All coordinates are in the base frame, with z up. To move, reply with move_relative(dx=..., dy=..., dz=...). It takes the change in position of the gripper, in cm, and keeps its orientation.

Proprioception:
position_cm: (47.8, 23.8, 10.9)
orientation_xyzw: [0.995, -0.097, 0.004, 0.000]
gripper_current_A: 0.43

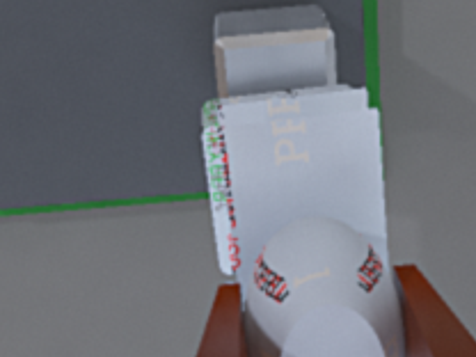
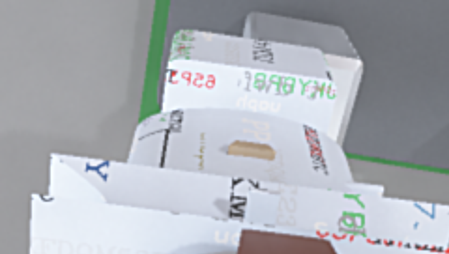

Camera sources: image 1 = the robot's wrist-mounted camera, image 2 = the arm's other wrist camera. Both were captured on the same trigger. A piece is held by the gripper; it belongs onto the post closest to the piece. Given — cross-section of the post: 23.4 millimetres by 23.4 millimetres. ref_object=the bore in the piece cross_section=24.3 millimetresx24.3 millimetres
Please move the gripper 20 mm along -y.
move_relative(dx=0.0, dy=-2.0, dz=0.0)
